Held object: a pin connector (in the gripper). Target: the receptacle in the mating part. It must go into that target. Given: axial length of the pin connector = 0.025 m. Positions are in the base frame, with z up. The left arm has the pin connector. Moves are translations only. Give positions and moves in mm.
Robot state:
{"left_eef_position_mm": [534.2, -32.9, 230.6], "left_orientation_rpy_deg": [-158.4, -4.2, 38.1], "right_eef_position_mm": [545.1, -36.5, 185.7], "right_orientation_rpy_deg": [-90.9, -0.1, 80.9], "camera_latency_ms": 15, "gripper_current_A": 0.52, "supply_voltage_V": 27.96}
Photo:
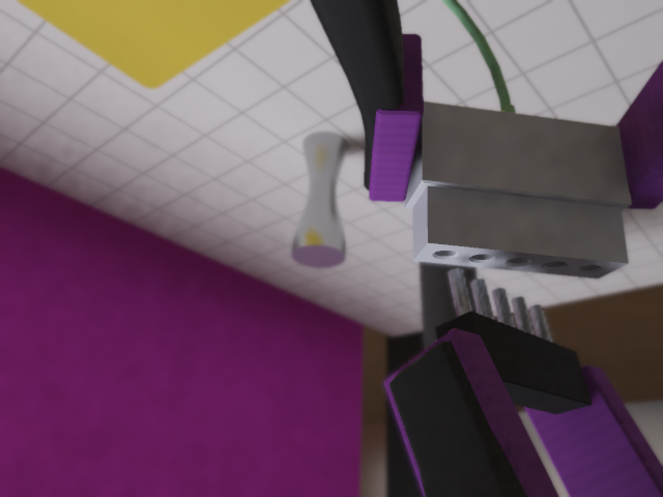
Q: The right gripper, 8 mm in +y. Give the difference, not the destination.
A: [0.0, 8.0, 0.0]
